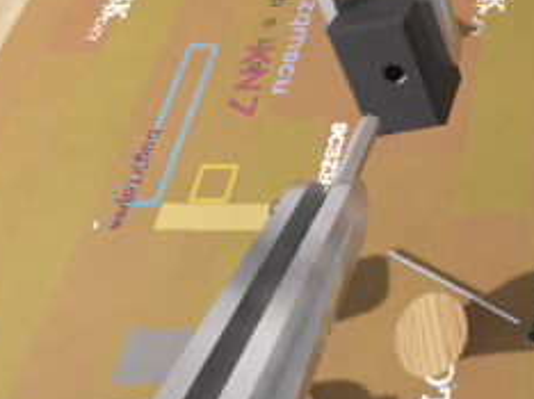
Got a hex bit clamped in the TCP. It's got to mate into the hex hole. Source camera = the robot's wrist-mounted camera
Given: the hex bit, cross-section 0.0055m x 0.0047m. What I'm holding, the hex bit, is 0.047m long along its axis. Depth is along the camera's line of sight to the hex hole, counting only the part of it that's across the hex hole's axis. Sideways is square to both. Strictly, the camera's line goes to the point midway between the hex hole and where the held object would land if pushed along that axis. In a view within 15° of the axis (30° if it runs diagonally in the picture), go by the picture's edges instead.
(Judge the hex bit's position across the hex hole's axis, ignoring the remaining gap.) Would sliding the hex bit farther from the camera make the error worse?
No

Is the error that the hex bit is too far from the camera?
No
